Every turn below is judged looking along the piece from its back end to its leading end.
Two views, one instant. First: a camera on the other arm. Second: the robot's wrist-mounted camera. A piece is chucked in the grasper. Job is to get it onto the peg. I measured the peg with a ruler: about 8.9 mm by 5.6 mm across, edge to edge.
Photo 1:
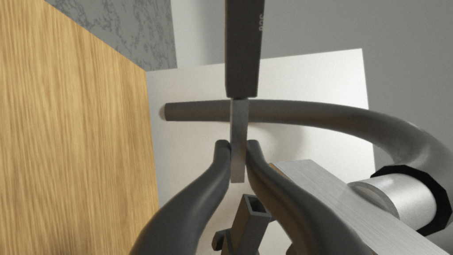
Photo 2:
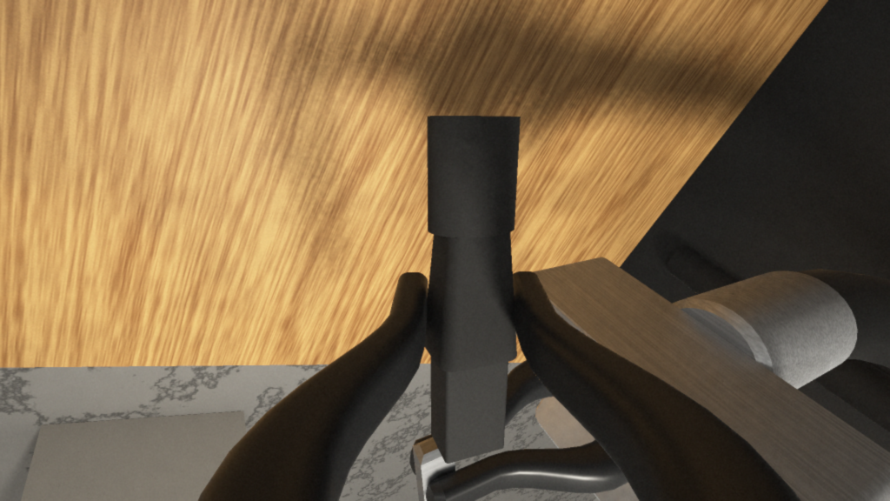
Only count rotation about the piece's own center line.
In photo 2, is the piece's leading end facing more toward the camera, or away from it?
Away
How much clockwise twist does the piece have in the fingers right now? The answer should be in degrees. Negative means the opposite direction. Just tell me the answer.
-21
